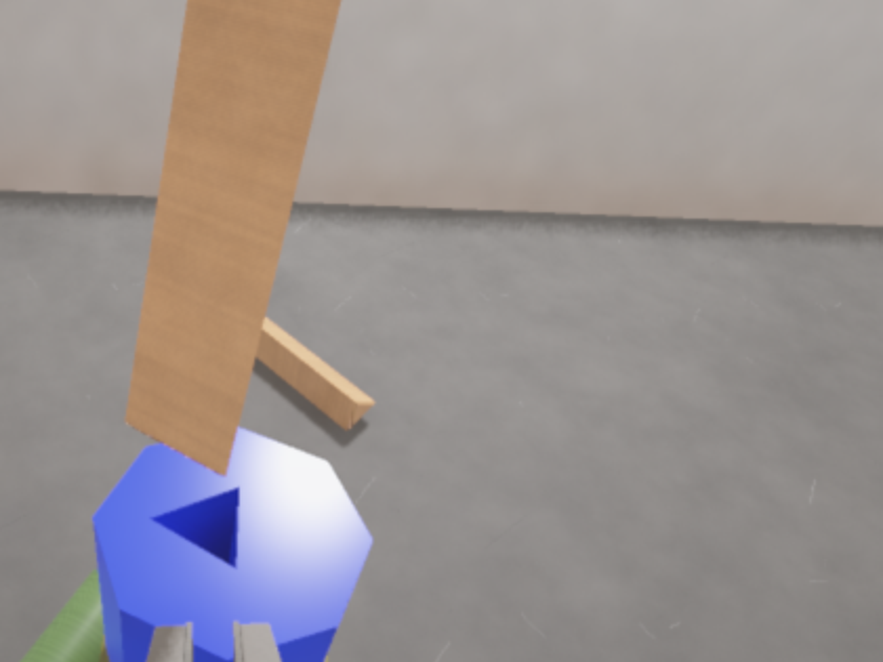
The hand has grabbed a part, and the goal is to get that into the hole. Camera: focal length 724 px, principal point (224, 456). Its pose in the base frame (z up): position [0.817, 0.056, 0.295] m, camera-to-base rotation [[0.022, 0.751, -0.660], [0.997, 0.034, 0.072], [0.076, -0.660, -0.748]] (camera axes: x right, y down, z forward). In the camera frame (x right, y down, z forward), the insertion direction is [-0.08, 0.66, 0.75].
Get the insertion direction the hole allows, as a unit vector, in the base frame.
[0.00, 0.00, -1.00]
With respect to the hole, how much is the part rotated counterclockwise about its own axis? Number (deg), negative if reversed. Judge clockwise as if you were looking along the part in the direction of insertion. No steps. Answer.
-4
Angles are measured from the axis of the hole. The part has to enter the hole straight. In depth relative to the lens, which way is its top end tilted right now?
Away from the lens
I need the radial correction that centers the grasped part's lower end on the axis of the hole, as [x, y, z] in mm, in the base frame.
[-8.2, 5.1, 0.0]
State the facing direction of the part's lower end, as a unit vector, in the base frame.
[0.29, -0.13, -0.95]
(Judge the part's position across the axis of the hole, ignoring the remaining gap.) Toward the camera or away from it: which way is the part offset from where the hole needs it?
Toward
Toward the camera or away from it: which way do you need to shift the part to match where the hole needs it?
Away
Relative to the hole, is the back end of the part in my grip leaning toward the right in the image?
Yes
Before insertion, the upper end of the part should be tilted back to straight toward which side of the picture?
Left
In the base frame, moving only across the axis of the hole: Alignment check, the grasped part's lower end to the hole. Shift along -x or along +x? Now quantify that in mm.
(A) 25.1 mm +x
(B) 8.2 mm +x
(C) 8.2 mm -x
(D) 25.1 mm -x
C
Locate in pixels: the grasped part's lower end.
(194, 442)
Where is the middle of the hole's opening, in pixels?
(208, 523)
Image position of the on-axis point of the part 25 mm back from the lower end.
(219, 320)
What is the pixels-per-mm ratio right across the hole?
4.2
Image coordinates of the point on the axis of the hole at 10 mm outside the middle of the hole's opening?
(211, 497)
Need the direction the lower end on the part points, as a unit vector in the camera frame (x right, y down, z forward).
[-0.20, 0.84, 0.51]
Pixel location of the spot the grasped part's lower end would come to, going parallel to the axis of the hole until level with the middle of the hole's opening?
(187, 551)
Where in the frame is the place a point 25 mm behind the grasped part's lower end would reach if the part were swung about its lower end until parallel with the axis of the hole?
(201, 340)
